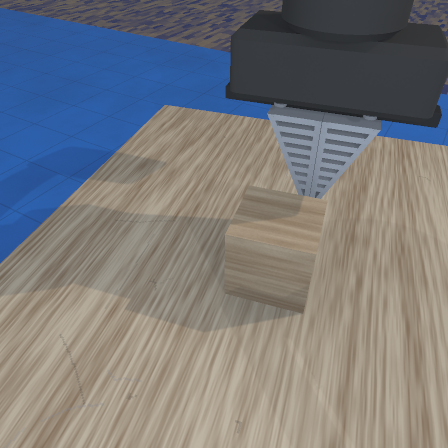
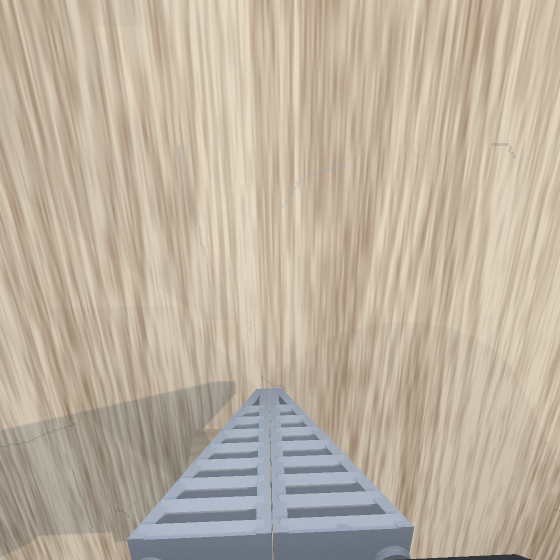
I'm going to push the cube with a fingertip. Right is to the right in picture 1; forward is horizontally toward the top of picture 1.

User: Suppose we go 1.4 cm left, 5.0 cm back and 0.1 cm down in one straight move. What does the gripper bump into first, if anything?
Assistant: The cube
